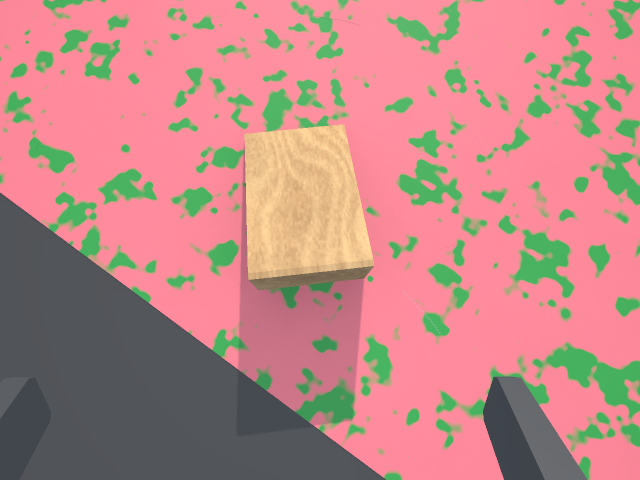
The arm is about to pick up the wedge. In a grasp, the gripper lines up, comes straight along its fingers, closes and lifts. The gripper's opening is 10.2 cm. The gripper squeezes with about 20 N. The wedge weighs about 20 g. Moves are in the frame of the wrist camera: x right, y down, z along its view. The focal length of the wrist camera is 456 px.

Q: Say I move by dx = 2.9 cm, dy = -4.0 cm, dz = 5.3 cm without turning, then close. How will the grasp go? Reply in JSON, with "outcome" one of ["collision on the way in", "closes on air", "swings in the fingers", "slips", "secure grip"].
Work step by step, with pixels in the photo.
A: Open fingertips: (221, 227) and (516, 228)
Their height above the table: 0.8 cm
Way in: clear.
The fingers overlap it by 2.8 cm from their tips.
Width at the pads: 3.8 cm
Once gripped, the pads press on it head-on.
Weight: about 20 g
Center of mass: (304, 219)
The pads can hold that.
Answer: {"outcome": "secure grip"}

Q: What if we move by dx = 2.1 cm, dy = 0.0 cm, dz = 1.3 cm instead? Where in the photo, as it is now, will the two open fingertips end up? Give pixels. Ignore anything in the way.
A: (156, 377) and (550, 377)

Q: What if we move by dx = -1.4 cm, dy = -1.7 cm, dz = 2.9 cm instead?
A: (56, 303) and (406, 303)

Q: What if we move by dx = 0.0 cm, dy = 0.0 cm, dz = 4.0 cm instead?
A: (120, 351) and (441, 351)
